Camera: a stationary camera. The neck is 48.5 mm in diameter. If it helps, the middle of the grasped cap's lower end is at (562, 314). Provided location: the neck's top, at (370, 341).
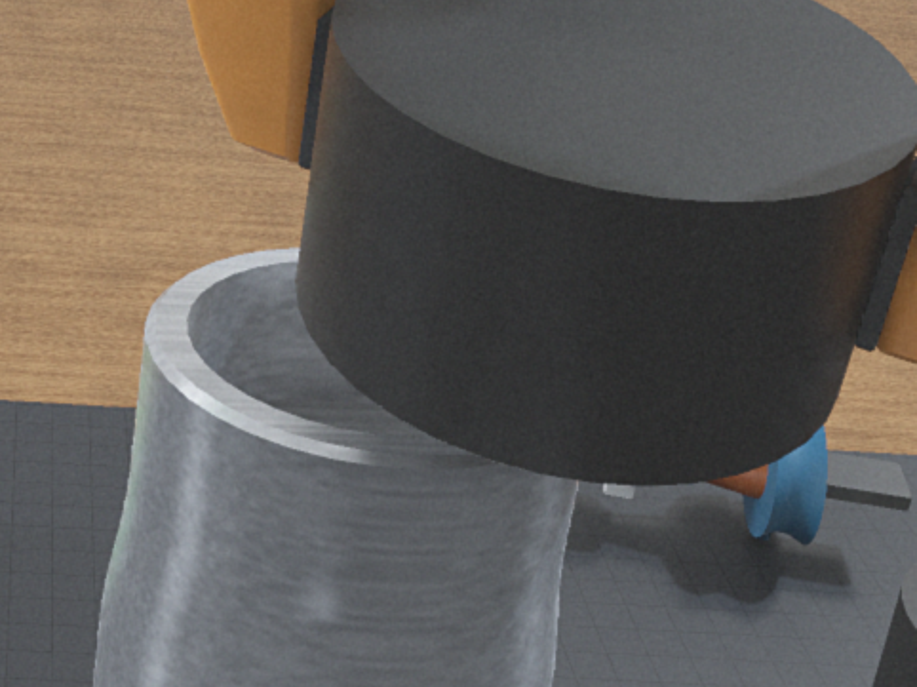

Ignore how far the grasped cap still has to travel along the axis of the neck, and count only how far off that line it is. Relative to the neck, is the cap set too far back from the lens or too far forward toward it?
Too far forward toward the lens, 8 mm.
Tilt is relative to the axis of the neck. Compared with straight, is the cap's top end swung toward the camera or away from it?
The top end is swung toward the camera.
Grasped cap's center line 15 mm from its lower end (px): (591, 185)
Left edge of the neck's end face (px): (160, 301)
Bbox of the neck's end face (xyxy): [155, 248, 587, 455]
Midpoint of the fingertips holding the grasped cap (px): (580, 238)
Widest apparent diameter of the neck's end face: 438 px
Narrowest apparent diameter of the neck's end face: 195 px
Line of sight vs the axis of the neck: 63°
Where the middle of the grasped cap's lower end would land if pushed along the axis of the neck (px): (544, 409)
